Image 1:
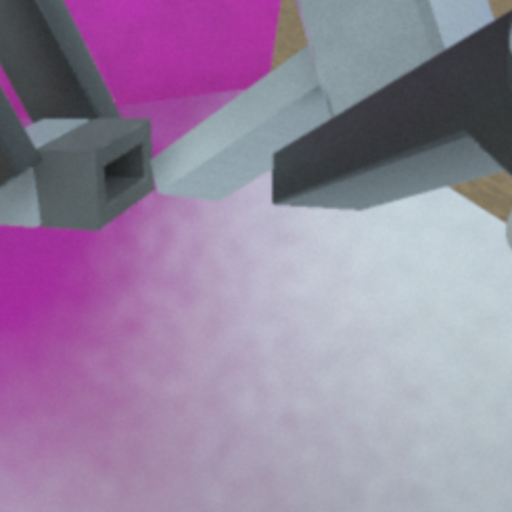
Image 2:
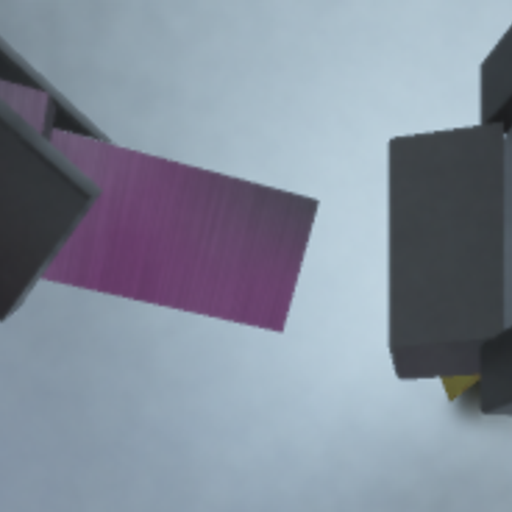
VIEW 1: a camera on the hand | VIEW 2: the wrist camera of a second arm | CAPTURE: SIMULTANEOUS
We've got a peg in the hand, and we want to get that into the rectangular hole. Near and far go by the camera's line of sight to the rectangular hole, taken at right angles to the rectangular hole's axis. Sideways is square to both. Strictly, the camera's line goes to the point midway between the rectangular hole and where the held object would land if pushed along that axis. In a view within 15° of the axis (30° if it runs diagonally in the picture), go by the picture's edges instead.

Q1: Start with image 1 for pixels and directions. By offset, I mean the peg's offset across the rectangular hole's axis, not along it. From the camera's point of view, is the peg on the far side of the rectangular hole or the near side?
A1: The near side
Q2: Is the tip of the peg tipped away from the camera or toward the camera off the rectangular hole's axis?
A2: away
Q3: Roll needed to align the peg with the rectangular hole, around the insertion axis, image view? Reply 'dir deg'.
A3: ccw 28
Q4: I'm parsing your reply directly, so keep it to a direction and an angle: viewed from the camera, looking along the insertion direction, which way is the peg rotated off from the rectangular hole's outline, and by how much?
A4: clockwise 28°
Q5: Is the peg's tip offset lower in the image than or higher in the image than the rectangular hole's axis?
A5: lower
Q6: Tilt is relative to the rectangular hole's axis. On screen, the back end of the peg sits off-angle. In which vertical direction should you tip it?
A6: Down
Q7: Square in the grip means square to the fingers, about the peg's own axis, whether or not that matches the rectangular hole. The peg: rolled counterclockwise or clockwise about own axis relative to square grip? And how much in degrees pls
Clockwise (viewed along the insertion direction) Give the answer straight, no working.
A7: 4° counterclockwise
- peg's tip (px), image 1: (185, 181)
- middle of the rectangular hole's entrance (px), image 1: (126, 172)
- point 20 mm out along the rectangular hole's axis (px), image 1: (241, 175)
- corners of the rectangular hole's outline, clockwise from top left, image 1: (105, 166), (144, 142), (146, 177), (108, 204)
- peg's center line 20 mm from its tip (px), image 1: (287, 114)
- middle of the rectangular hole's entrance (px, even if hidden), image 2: (392, 266)
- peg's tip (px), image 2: (293, 264)
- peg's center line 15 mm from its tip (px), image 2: (169, 234)
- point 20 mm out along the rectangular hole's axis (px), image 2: (217, 284)
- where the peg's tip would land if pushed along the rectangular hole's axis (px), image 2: (392, 253)
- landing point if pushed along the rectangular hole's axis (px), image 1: (122, 180)
